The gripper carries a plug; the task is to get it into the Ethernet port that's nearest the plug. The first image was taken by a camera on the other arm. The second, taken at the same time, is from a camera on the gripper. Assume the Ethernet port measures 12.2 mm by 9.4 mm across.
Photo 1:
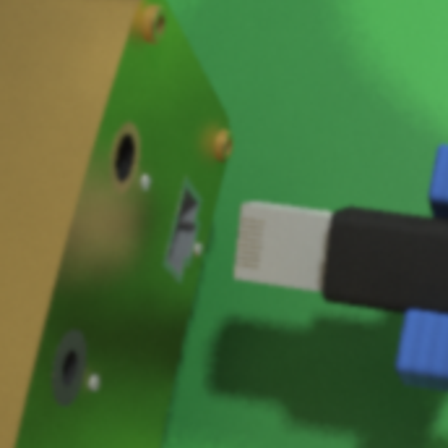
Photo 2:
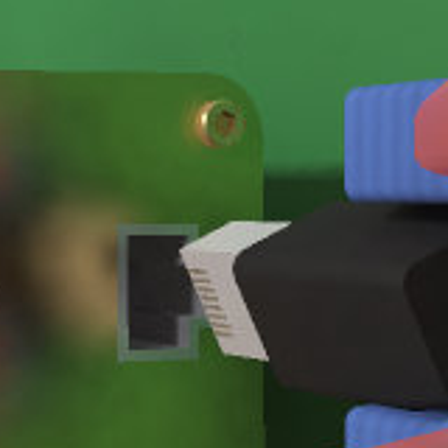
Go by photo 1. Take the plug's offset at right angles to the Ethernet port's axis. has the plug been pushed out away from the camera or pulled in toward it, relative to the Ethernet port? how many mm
pushed out away from the camera, 2.8 mm

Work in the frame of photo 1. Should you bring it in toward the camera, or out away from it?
In toward the camera

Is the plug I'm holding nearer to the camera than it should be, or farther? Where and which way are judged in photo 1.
It's farther than it should be.
